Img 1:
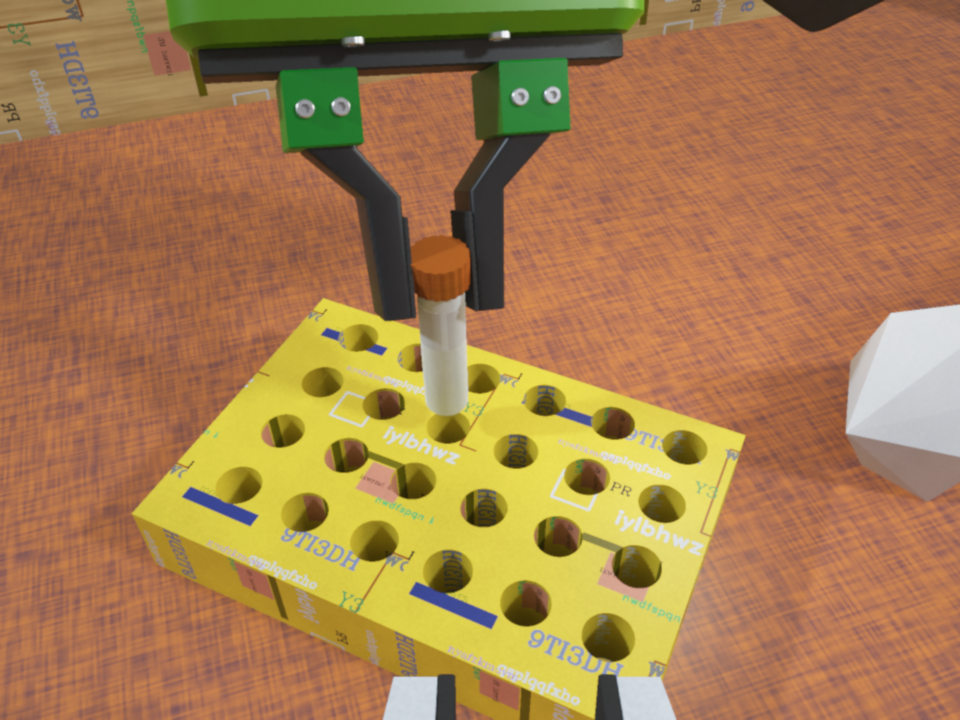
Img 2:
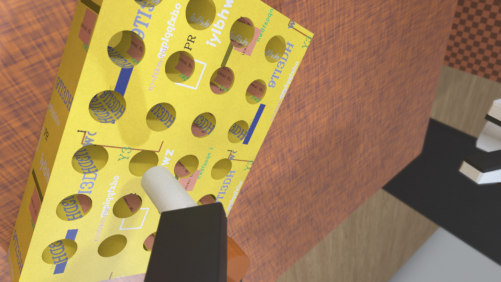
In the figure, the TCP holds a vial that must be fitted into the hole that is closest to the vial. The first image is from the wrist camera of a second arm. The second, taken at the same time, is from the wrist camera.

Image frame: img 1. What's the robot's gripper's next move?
It's lined up and straight, so slide it straight in.
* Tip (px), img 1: [446, 401]
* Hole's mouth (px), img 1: [448, 426]
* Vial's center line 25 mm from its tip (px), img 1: [443, 338]
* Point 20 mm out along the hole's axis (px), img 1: [445, 380]
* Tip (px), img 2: [154, 177]
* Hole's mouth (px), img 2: [143, 163]
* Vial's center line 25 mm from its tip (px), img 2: [183, 216]
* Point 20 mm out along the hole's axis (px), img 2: [164, 190]
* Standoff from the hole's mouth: 11 mm
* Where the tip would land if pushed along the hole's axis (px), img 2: [143, 163]
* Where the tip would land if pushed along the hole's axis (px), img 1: [448, 426]
